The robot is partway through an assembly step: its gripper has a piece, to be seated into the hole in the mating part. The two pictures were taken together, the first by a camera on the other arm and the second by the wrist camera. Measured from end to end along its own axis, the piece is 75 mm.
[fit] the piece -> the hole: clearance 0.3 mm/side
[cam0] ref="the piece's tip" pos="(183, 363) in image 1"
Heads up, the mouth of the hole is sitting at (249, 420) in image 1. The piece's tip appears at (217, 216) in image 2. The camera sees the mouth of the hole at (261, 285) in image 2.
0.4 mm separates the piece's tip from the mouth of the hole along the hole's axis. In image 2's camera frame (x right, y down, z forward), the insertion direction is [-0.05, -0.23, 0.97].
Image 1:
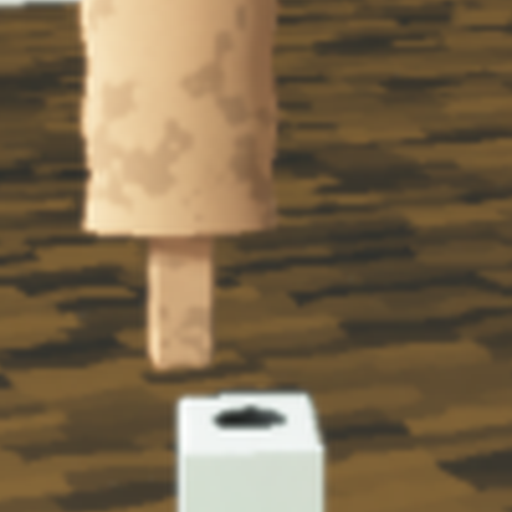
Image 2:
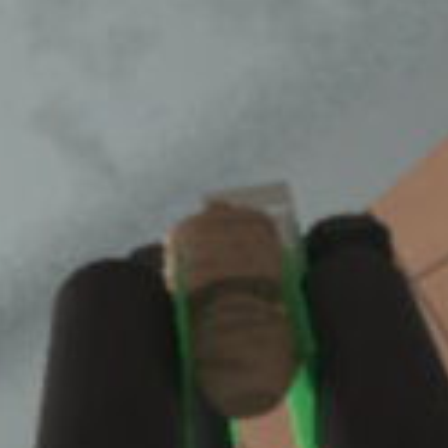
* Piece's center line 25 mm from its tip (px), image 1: (179, 4)
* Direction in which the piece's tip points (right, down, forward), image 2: [-0.04, -0.11, 0.99]
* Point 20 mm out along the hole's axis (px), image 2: (273, 346)
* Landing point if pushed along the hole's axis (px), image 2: (217, 216)
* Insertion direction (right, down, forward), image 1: [0.01, 0.95, 0.32]
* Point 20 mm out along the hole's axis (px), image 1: (247, 127)
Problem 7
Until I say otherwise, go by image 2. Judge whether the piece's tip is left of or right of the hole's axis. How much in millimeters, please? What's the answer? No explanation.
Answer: Left, 3.9 mm
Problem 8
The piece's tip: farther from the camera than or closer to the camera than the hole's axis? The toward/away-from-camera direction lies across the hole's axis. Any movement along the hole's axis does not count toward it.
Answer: Closer
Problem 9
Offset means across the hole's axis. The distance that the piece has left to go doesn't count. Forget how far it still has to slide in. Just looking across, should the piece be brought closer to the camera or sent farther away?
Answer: farther away
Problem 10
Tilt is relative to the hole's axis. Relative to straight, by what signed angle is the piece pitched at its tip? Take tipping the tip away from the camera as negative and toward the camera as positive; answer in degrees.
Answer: -7°
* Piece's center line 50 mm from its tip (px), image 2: (236, 323)
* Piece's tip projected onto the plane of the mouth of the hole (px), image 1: (183, 368)
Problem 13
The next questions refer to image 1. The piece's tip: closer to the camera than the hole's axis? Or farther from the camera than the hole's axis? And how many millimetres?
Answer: Farther, 9.7 mm
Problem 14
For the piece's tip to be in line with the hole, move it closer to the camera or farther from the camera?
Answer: Closer
